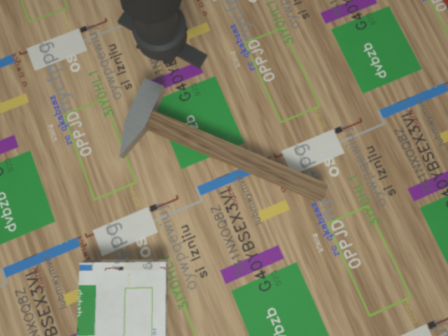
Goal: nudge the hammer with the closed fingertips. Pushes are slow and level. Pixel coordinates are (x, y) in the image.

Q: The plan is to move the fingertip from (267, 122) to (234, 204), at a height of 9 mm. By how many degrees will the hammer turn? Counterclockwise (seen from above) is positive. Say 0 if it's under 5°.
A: -28
